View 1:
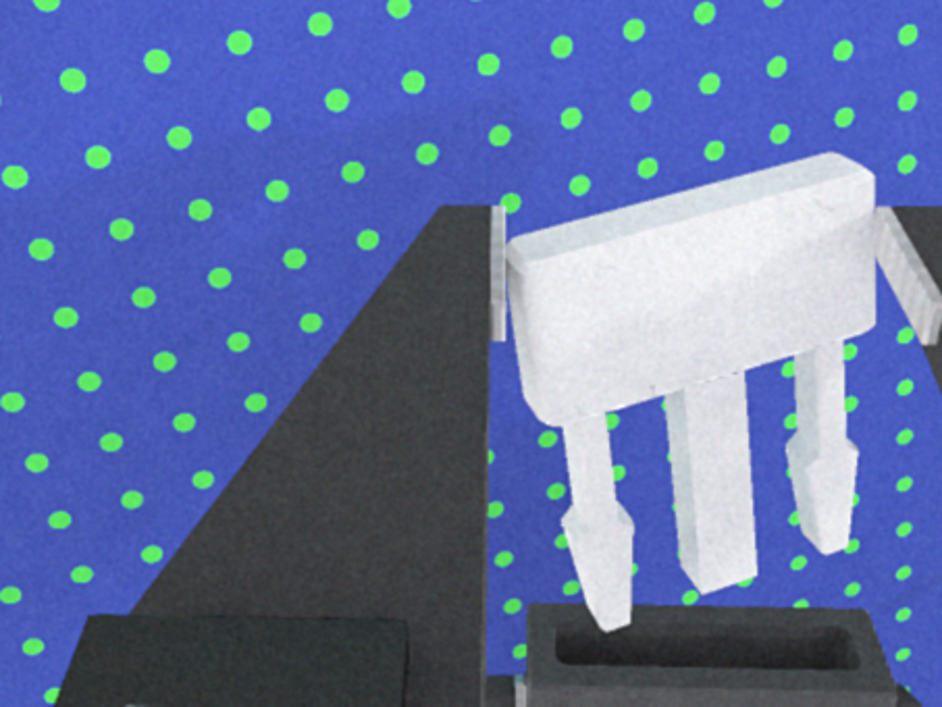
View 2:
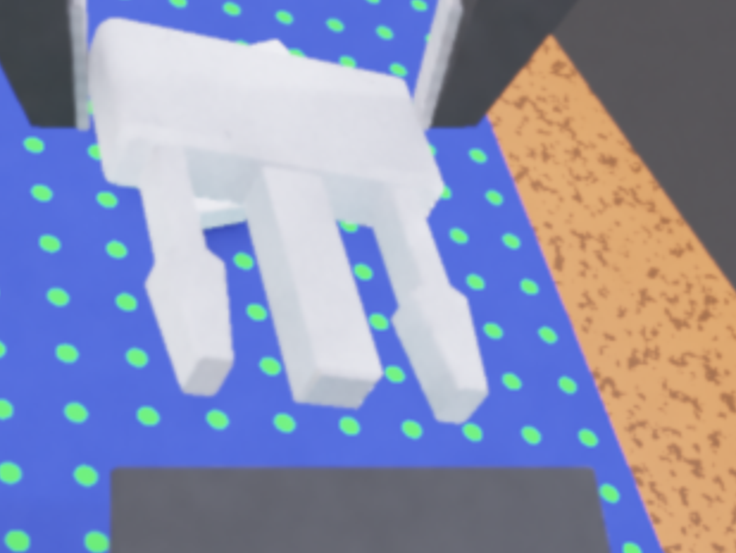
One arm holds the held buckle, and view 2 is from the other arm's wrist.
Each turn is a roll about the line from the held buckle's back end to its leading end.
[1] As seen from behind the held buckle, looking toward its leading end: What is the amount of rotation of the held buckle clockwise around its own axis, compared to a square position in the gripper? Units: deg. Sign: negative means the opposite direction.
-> -19
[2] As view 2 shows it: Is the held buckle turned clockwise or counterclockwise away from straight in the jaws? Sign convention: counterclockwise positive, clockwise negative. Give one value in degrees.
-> -19
